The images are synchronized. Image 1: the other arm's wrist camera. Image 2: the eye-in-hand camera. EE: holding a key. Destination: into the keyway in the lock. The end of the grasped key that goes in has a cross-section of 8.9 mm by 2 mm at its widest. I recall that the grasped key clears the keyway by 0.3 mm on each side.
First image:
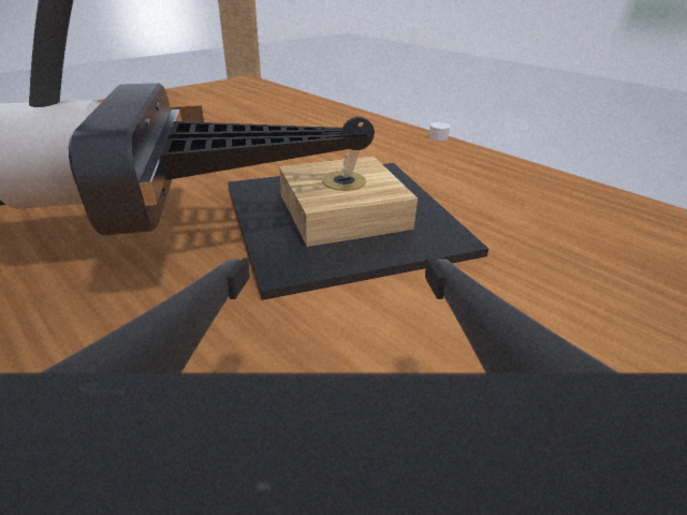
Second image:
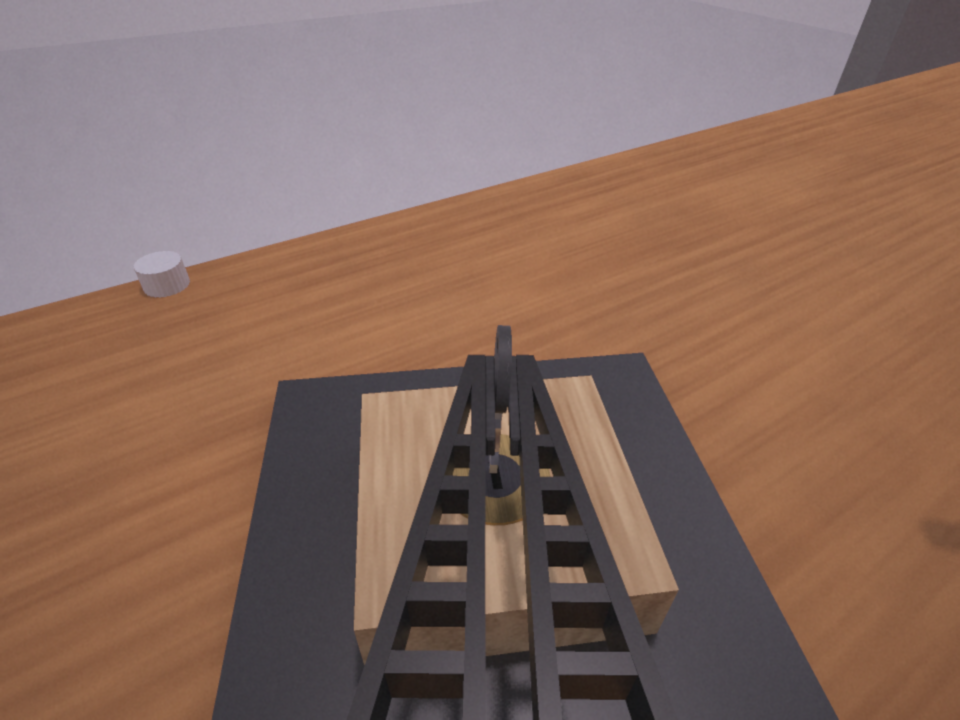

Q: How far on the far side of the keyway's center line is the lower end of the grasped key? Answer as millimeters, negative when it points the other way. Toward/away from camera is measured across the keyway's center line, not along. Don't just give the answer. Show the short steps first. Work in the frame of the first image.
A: The first image: leading end at (344, 176), keyway at (344, 179)
The second image: leading end at (492, 469), keyway at (495, 475)
Let g be the gap along the axis, d the offset away from the first image's camera, and s the offset to the right in the first image
s ≈ 0.2 mm
In the first image it looks 2.0 mm out along the axis: 0.91 g + 0.41 d = 2.0
In the second image it looks -0.8 mm across the axis (right is positive): -0.99 d + 0.15 s = -0.8
Solving: g = 1.8 mm, d = 0.8 mm
So: 0.8
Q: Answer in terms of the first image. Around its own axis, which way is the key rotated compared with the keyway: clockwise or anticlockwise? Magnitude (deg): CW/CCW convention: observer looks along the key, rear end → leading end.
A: clockwise, 8°
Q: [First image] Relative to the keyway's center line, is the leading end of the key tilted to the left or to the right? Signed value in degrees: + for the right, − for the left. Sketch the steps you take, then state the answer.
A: Leading end at (344, 176)
30 mm back along its center line: (357, 135)
If it were straight, that would be at (345, 134)
The difference has a component of 11.6 px to the right
At about 1.54 px/mm, that's 11.6 / 1.54 = 7.5 mm
Its rear end leans asin(7.5 / 30) = 14° that way, so its leading end points to the left
So: -14
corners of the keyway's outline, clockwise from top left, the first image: (336, 179), (349, 178), (351, 179), (338, 181)
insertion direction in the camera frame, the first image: [-0.02, 0.82, 0.57]
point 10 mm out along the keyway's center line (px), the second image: (496, 451)
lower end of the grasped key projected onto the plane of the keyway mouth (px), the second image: (492, 473)
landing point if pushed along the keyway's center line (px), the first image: (344, 179)
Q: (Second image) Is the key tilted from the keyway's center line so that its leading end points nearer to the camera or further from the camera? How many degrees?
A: nearer, 14°
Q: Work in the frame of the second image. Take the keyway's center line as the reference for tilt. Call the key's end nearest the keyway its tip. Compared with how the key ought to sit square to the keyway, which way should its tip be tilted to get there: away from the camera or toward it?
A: Away from the camera
